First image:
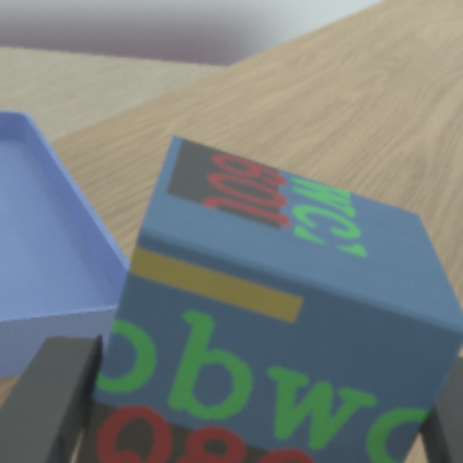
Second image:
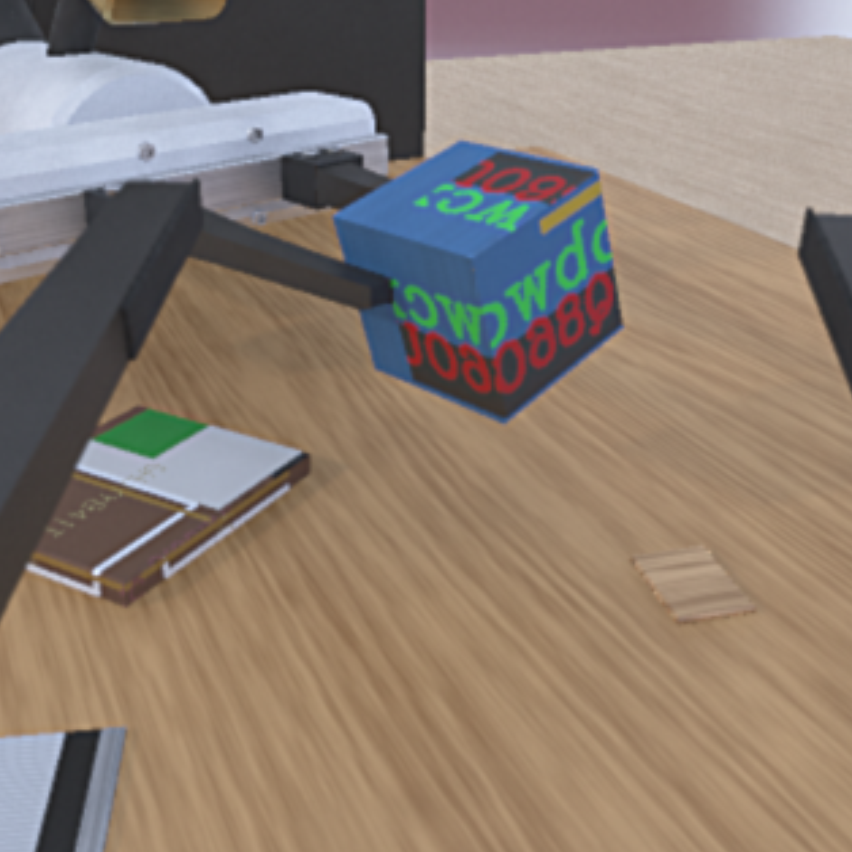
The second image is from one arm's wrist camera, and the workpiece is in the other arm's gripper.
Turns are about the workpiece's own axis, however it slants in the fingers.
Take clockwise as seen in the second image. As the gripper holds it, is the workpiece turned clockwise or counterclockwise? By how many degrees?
16° counterclockwise
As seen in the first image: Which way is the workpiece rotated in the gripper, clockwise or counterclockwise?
Clockwise
